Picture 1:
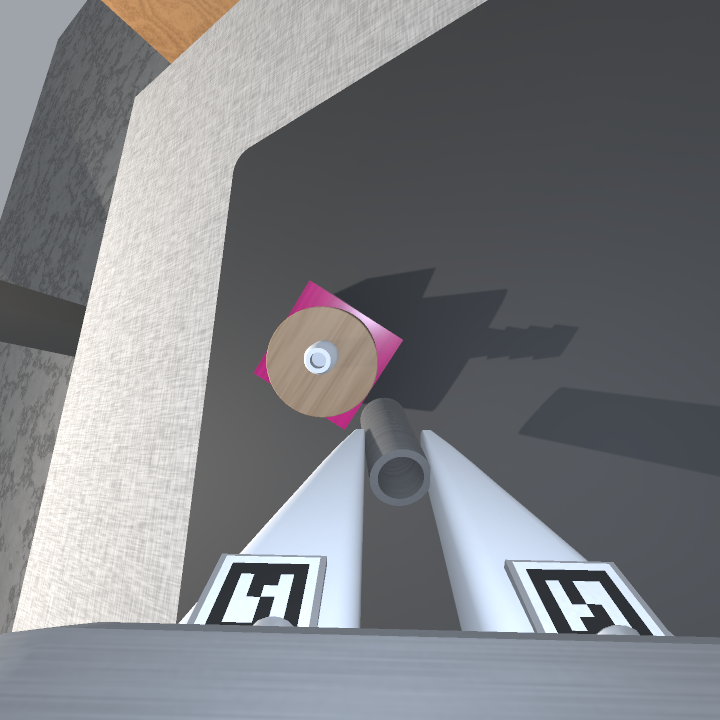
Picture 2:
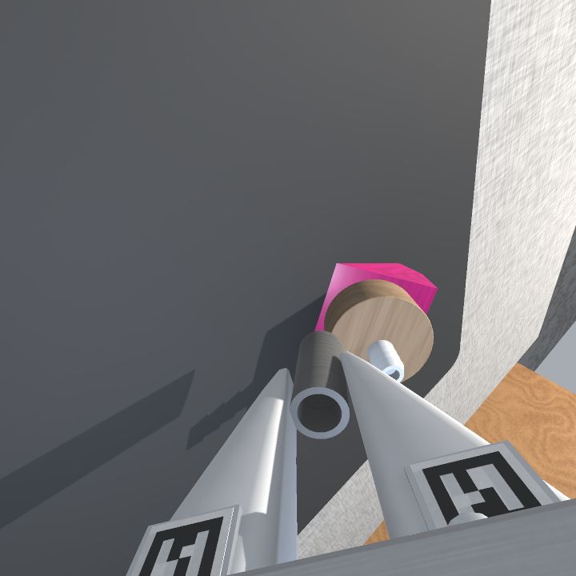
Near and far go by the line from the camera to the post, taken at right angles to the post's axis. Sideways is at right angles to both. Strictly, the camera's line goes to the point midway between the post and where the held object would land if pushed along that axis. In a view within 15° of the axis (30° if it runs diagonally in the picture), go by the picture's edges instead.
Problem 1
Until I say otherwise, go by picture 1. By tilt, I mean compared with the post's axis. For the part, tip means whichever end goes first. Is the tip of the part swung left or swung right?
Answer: It's swung left.
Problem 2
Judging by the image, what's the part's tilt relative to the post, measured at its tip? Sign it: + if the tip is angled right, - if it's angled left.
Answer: -4.9°
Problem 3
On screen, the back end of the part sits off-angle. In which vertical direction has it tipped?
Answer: Down
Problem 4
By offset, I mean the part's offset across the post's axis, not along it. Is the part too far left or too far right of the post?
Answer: right
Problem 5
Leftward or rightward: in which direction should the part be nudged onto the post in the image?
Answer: Leftward
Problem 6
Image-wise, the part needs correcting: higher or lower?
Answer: Higher
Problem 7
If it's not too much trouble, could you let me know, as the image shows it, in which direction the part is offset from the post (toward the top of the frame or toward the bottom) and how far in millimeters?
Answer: Toward the bottom of the frame, 21.3 mm
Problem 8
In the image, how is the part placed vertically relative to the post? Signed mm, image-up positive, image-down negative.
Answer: -21.3 mm
